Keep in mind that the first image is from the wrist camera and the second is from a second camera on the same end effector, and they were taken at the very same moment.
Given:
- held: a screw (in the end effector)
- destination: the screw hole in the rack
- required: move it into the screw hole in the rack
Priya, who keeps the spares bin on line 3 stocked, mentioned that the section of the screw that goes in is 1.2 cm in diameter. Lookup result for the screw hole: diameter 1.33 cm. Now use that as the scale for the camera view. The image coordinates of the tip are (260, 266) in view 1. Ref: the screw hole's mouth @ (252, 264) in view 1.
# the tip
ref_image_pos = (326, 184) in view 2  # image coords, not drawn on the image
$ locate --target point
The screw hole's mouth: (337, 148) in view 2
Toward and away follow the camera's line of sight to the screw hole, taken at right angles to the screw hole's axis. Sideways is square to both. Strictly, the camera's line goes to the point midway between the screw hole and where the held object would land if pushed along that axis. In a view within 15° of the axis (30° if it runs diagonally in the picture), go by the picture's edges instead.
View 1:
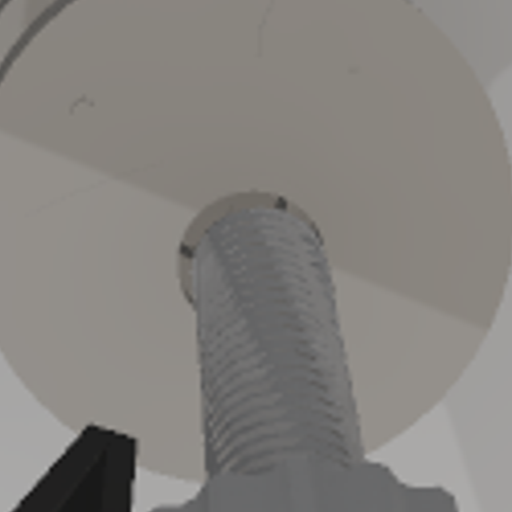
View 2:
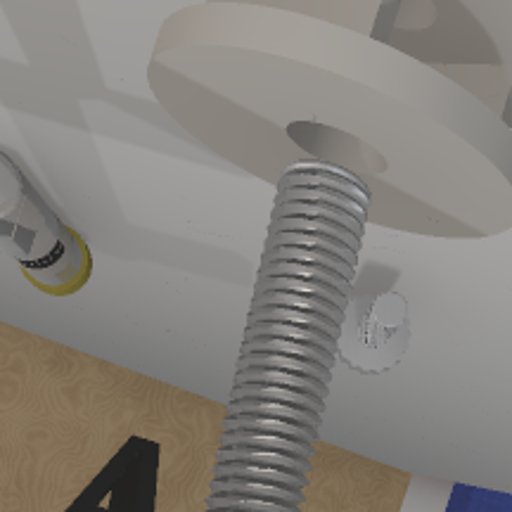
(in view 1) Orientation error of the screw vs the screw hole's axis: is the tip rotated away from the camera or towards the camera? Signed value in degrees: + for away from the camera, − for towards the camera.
-6
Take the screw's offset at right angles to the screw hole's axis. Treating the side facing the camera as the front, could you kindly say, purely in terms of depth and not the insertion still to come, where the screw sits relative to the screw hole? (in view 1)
In front of it
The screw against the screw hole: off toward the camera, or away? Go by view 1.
toward the camera
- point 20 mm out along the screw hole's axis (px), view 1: (293, 345)
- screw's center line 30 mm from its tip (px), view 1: (286, 462)
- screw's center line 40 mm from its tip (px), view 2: (257, 490)
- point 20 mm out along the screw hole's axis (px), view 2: (287, 302)
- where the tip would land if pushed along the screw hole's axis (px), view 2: (337, 151)
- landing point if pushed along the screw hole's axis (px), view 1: (252, 251)
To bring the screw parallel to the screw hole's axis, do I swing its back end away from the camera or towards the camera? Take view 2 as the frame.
away
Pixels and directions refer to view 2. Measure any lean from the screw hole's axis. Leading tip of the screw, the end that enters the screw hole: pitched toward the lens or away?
Away
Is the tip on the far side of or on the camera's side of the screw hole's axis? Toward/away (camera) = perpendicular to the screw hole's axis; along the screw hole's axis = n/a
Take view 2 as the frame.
far side
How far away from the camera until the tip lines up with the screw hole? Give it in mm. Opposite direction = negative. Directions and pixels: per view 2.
-1.2
